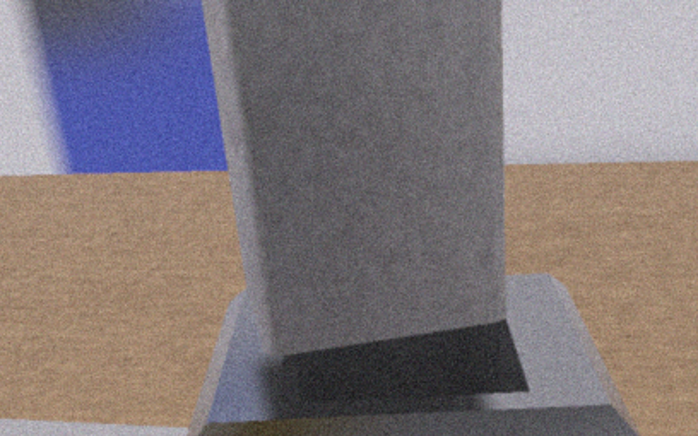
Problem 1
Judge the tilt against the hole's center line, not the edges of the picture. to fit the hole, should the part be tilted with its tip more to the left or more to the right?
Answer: left
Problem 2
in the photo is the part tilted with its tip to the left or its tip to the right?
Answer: right
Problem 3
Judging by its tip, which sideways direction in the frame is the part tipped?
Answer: Right
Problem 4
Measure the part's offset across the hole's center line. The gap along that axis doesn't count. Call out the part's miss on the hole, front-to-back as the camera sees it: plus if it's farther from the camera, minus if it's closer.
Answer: +0.6 mm
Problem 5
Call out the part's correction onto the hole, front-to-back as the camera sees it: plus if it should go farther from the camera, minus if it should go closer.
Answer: -0.6 mm
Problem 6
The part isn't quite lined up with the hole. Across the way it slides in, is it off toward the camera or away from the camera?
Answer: away
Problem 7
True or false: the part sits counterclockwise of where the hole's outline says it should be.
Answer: True.
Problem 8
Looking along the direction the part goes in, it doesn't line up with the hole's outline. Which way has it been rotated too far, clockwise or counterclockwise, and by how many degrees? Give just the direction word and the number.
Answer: counterclockwise 11
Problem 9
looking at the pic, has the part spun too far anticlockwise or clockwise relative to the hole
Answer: anticlockwise
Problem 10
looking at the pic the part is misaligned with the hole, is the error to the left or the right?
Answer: to the left
